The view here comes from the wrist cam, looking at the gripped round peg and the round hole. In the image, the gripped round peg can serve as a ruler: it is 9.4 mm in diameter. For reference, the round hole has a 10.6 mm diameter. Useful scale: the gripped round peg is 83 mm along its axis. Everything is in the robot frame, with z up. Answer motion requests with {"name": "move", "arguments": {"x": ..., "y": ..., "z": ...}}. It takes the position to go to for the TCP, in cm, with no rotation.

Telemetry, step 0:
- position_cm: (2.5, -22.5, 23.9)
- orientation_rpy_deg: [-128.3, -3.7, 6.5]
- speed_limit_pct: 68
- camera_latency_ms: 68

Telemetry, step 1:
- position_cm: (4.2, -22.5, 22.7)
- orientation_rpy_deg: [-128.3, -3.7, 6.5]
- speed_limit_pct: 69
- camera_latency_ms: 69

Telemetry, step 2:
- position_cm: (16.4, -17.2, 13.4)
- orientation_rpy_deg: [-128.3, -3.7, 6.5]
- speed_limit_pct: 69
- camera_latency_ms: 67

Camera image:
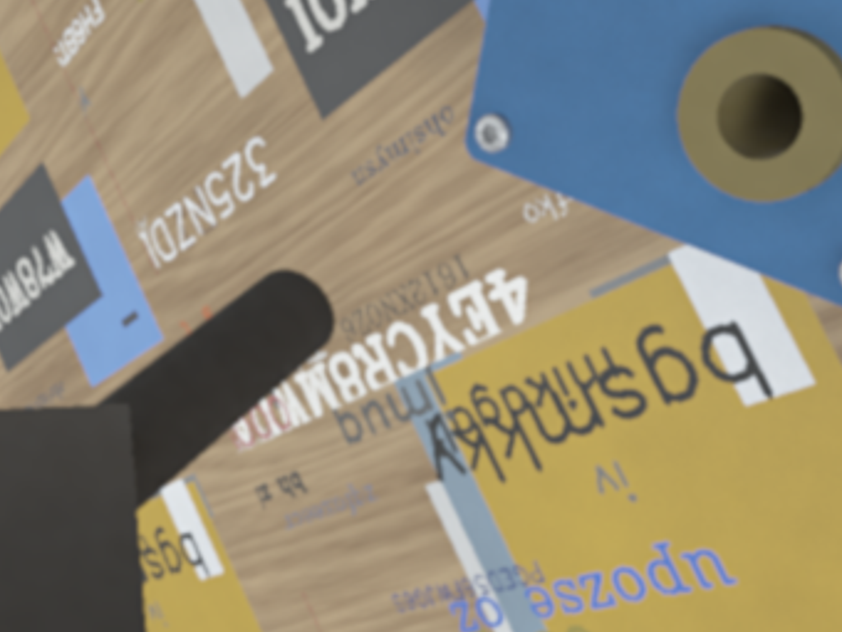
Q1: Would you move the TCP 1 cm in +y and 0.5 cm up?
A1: {"name": "move", "arguments": {"x": 16.4, "y": -16.2, "z": 13.9}}

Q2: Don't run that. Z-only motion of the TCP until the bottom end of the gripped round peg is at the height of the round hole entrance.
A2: {"name": "move", "arguments": {"x": 16.4, "y": -17.2, "z": 6.3}}

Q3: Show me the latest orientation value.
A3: [-128.3, -3.7, 6.5]
